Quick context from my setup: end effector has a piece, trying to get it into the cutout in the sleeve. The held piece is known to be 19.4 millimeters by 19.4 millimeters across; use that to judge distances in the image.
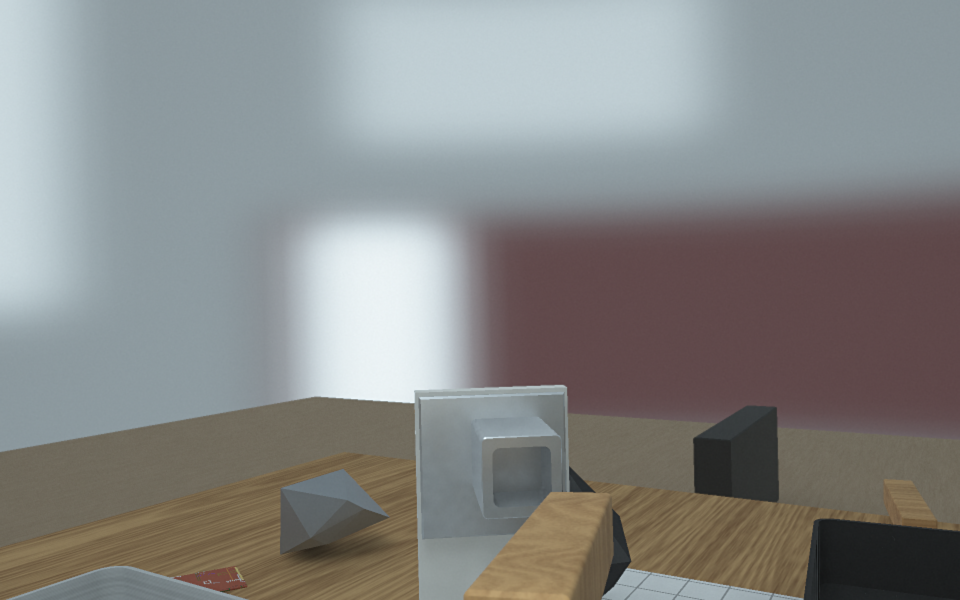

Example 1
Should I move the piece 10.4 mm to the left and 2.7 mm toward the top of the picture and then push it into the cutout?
No. Tilt the piece's rear end 19° to the right and 4° toward the bottom of the picture, pivoting on its leading end. Then make that move, and push it straight in.
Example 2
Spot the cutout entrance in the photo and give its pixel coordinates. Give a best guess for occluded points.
(522, 476)
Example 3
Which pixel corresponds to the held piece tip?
(580, 524)
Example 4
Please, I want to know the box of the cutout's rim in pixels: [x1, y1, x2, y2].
[492, 445, 552, 508]
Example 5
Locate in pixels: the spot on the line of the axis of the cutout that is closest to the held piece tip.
(547, 516)
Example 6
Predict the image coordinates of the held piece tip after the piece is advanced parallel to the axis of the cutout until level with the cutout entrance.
(549, 483)
